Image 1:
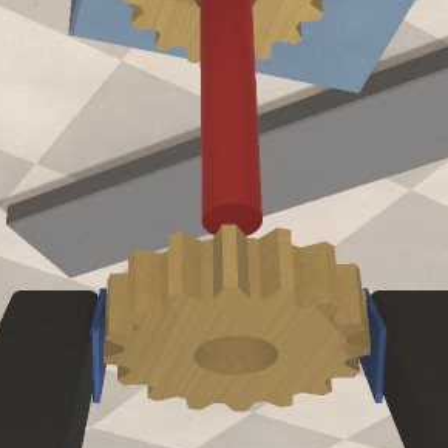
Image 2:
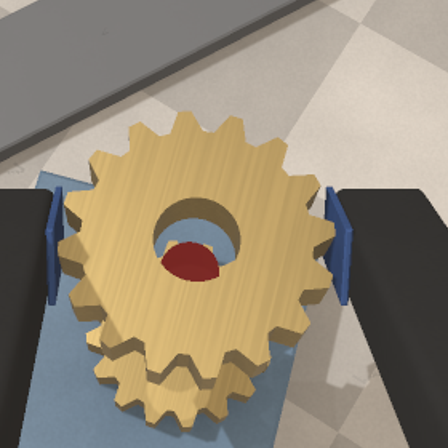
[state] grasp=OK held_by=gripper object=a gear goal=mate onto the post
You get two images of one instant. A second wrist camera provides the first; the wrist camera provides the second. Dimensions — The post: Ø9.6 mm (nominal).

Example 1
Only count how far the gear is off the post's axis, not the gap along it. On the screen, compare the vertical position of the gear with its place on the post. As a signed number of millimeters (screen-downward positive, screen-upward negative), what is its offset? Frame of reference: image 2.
+2 mm
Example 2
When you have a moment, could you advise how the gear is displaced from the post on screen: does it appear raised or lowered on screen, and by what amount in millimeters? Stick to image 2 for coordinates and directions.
Lowered, 2 mm
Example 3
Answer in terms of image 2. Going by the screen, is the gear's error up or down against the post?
The error is down on the screen.
